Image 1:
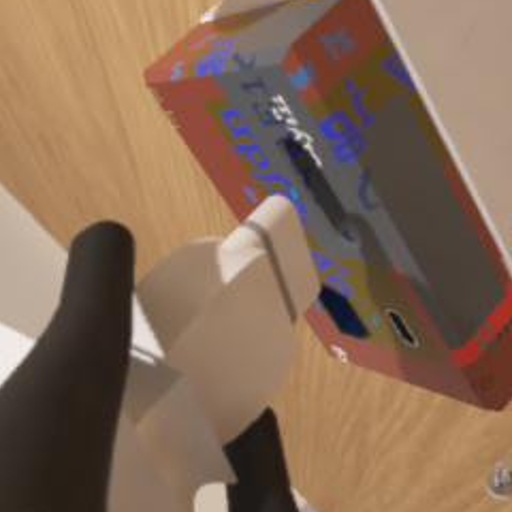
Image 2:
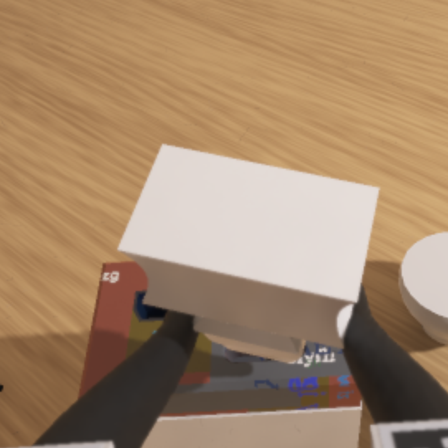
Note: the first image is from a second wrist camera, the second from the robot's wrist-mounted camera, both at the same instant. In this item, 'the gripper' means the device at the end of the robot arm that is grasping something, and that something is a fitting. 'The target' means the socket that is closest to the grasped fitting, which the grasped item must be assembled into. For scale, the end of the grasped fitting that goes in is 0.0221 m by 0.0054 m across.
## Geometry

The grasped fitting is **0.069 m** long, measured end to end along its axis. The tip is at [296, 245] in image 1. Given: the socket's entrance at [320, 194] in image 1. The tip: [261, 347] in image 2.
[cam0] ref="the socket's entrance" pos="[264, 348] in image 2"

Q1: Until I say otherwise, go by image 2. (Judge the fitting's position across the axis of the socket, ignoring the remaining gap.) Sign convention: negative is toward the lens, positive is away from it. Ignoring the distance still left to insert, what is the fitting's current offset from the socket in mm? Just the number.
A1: -6.3

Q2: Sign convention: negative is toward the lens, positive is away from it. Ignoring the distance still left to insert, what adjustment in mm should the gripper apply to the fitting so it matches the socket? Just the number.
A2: 6.3

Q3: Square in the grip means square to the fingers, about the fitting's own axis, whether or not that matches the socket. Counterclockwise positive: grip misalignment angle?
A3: -15.8°

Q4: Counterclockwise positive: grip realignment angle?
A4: +15.8°

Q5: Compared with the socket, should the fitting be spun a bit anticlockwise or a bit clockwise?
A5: anticlockwise

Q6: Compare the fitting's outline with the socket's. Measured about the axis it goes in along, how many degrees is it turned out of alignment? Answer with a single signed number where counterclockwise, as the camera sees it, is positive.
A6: -15.3 degrees

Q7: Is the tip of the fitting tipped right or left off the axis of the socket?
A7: Left

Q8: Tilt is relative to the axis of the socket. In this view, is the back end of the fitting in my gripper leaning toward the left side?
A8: No

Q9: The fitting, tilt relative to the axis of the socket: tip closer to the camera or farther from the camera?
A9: Farther

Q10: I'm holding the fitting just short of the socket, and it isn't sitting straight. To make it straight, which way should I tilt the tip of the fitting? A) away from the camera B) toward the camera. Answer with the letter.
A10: B

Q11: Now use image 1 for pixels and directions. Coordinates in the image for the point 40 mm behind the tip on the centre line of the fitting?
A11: [135, 421]

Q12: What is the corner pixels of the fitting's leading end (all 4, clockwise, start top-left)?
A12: [267, 193], [293, 199], [323, 295], [299, 287]

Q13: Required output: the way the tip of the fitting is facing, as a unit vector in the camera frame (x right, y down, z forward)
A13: [0.64, -0.64, 0.42]

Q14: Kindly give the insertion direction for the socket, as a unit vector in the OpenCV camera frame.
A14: [0.69, -0.67, 0.27]

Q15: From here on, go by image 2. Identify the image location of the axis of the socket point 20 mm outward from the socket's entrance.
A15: [258, 313]

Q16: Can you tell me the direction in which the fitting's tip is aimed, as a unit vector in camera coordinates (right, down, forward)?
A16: [-0.02, 0.49, 0.87]

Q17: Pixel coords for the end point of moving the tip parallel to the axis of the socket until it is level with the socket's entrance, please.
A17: [264, 368]

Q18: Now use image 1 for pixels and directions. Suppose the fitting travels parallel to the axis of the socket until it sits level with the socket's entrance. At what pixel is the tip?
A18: [344, 196]

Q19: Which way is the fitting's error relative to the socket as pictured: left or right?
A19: Right

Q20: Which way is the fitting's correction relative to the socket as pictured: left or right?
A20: Left
